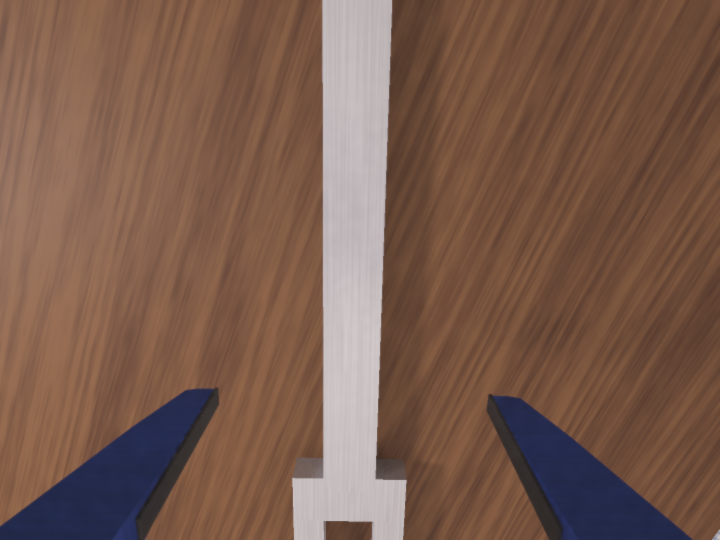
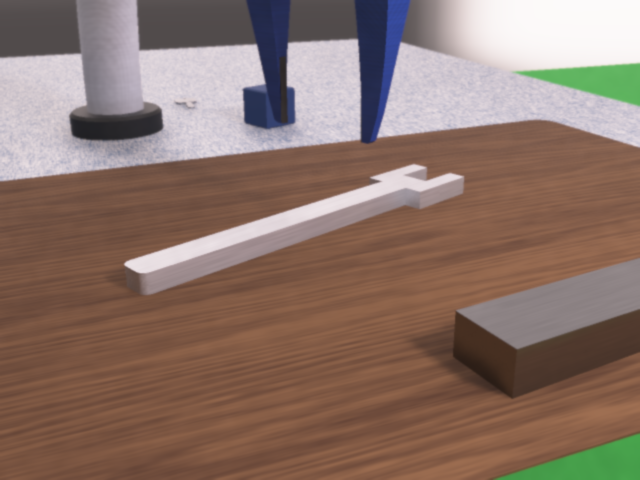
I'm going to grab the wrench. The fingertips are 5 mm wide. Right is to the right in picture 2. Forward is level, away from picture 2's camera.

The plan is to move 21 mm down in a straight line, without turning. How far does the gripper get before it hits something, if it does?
All the way
